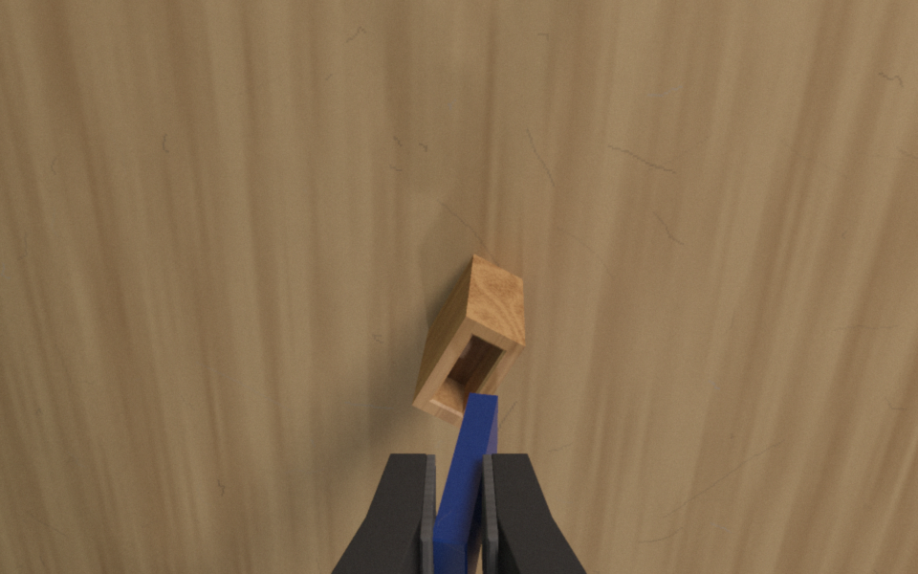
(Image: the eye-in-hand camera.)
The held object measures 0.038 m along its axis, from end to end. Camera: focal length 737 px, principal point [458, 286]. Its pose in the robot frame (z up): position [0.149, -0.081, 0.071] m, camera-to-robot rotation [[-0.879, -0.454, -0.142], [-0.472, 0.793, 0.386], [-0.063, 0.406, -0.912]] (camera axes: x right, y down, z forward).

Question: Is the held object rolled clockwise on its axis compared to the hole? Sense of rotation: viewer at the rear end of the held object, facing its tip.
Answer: no
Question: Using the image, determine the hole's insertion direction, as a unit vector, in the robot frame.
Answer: [0.00, 0.00, -1.00]
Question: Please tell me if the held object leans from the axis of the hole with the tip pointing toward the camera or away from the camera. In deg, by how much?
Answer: 5° toward
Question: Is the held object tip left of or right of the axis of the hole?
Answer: right
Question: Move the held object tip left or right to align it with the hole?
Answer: left
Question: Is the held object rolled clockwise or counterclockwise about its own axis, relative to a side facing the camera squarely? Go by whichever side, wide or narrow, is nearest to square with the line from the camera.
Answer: counterclockwise
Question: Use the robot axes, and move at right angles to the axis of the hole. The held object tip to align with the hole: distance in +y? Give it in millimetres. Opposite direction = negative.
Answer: -2.7
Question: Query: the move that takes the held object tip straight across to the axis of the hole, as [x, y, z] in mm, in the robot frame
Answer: [6.0, -2.7, 0.0]
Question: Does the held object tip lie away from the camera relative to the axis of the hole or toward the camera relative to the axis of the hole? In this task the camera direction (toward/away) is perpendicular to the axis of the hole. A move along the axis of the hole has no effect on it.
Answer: away
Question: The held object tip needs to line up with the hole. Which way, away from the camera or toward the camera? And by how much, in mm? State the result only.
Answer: 5.0 mm toward
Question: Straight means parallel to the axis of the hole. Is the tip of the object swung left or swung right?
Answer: It's swung right.
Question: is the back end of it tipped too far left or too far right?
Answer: left
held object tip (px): [484, 426]
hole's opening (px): [467, 376]
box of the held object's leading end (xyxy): [470, 391, 498, 458]
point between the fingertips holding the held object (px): [459, 503]
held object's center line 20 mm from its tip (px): [467, 497]
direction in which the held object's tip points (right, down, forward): [0.17, -0.47, 0.87]
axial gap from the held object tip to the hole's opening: 10.2 mm
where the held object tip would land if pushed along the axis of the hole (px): [485, 398]
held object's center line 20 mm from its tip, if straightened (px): [480, 492]
